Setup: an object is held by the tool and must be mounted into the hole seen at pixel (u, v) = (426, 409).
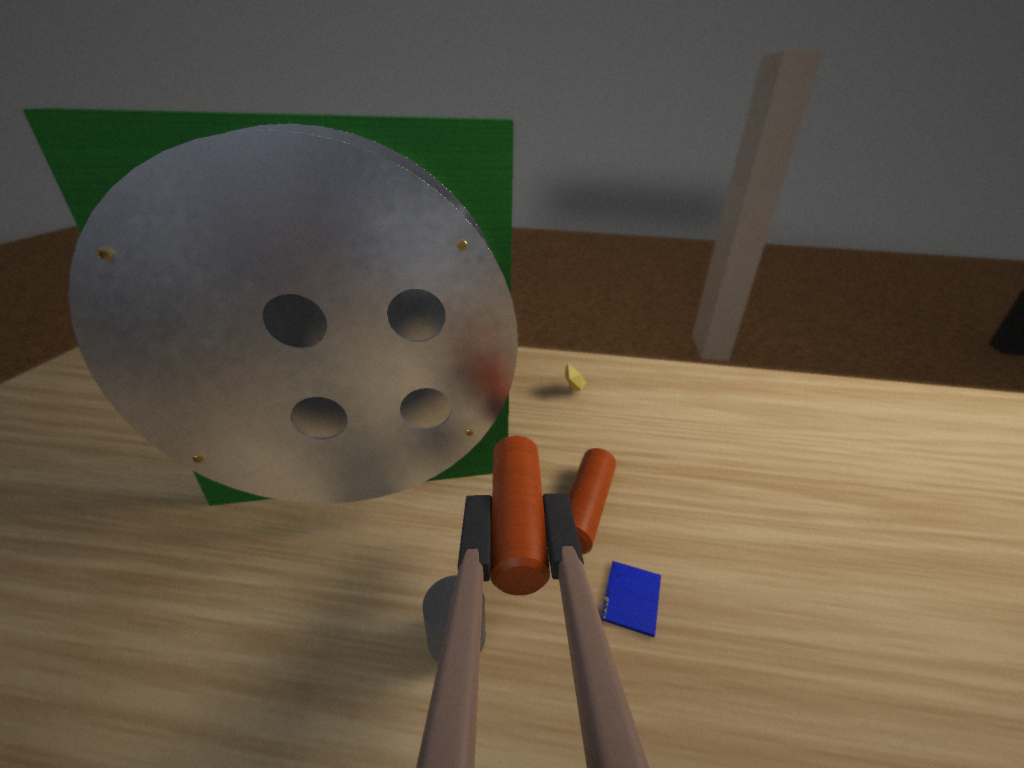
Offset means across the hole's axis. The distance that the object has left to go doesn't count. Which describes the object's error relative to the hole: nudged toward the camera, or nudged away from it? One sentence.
It's nudged away from the camera.
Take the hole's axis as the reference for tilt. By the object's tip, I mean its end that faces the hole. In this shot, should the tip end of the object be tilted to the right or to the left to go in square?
It should be tilted to the left.
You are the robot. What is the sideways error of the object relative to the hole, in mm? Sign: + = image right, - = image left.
+37.3 mm
